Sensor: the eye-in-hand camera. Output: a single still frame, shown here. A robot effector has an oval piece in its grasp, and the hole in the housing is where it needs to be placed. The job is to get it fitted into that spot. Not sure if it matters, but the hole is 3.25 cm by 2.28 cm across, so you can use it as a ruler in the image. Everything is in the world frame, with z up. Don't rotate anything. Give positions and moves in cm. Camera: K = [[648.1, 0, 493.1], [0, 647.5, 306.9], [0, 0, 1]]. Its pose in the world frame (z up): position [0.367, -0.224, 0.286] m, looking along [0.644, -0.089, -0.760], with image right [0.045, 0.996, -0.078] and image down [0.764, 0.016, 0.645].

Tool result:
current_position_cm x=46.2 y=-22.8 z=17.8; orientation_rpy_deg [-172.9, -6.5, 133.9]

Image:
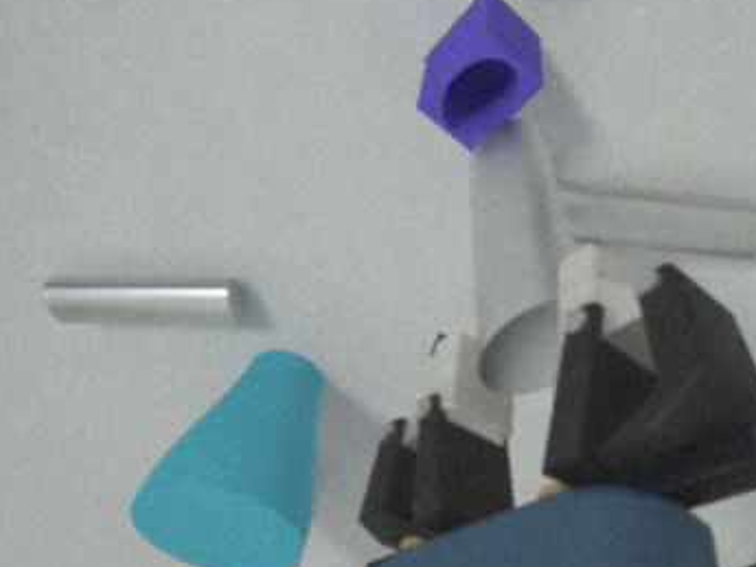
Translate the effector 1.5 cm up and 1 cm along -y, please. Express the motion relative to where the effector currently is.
x=0.0 y=-1.0 z=1.5
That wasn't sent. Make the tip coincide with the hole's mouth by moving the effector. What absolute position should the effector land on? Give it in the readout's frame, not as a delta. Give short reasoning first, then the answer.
Now at x=46.2 y=-22.8 z=17.8
Move by x=-1.0 y=-1.1 z=-2.5
x: 46.2 - 1.0 = 45.2
y: -22.8 - 1.1 = -23.9
z: 17.8 - 2.5 = 15.3
Answer: x=45.2 y=-23.9 z=15.3
